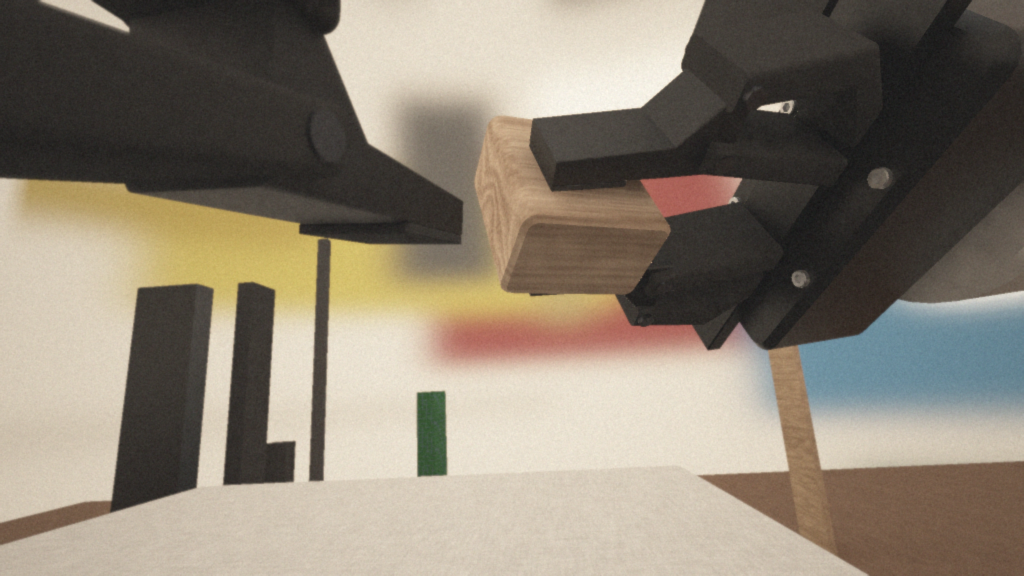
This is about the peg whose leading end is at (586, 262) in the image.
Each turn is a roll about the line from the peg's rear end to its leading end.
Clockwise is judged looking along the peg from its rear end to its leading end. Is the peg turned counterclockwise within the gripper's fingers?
yes
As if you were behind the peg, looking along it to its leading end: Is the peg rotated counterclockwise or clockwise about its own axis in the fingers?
counterclockwise
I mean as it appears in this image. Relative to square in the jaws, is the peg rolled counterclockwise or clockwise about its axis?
clockwise
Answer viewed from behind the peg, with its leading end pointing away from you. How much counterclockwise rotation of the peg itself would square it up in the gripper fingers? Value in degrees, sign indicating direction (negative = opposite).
-9
